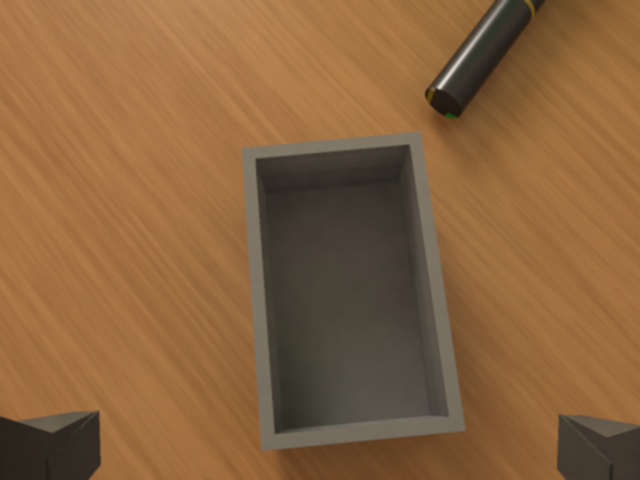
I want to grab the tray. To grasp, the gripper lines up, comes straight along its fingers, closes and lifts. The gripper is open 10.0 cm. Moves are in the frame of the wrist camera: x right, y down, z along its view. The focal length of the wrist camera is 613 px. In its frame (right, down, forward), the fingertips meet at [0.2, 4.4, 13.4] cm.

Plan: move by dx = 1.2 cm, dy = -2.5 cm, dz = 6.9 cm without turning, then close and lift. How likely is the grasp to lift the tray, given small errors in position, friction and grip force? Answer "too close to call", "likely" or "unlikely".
likely

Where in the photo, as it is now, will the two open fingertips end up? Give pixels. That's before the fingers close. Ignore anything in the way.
[209, 295] and [512, 297]

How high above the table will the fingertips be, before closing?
1.5 cm
